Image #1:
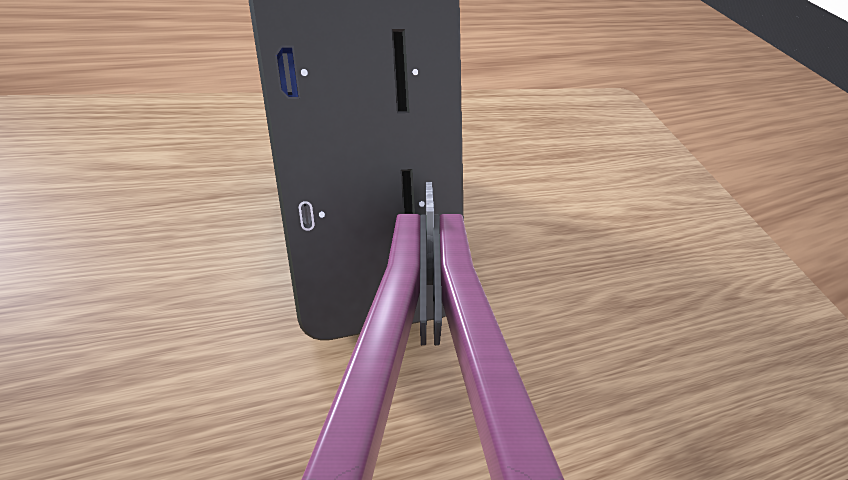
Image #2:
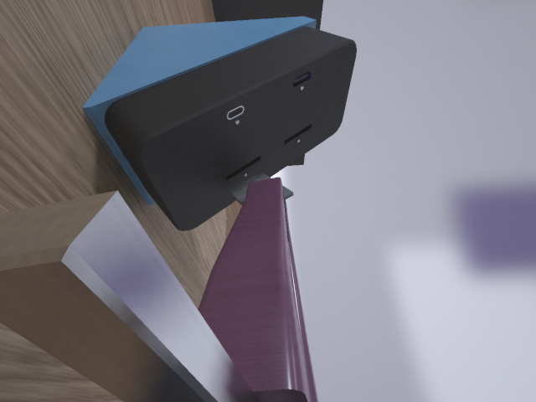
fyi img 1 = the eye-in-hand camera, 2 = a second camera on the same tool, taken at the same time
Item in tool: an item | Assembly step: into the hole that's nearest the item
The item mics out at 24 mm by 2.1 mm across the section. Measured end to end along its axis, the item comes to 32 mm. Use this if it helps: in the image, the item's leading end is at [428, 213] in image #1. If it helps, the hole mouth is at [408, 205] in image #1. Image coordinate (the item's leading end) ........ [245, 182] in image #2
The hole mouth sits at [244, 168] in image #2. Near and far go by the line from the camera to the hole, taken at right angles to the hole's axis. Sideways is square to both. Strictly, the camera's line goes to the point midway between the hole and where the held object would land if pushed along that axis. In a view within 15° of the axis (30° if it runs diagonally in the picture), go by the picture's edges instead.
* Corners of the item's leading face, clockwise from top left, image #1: [425, 181], [431, 181], [431, 243], [425, 243]
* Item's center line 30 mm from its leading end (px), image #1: [429, 247]
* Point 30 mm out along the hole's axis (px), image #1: [435, 221]
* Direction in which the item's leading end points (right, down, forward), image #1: [0.00, -0.40, 0.92]
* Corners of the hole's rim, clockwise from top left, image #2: [226, 177], [260, 156], [260, 160], [227, 181]
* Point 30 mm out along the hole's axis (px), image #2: [279, 196]
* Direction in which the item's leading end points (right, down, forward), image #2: [-0.52, -0.41, 0.75]
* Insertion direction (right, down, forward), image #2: [-0.67, -0.56, 0.49]
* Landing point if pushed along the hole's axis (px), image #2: [241, 178]
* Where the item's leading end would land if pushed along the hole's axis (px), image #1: [425, 211]
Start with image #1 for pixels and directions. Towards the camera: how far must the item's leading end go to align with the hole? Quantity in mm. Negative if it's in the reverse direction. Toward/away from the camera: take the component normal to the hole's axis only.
7.1
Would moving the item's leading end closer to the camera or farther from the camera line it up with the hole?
Closer
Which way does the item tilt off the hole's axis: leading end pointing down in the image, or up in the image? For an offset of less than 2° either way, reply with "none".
Up
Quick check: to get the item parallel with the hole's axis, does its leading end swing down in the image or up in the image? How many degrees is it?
Down, 16.6°
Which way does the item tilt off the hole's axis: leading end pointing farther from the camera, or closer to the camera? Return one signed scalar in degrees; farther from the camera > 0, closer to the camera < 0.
10.8
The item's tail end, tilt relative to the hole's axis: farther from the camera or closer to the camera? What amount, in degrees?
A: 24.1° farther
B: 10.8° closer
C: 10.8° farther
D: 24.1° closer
B
